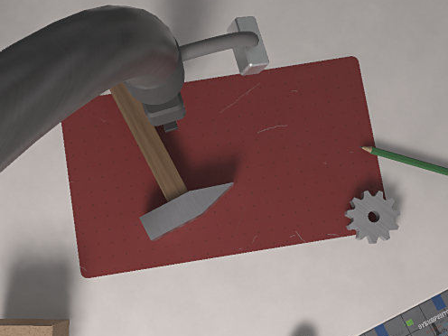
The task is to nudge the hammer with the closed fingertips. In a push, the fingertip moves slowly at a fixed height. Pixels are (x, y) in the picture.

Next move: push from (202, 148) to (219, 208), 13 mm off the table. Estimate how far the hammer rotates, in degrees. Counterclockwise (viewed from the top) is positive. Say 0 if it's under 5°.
-28

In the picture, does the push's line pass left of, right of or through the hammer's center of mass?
Right of it

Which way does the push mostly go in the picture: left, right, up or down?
down
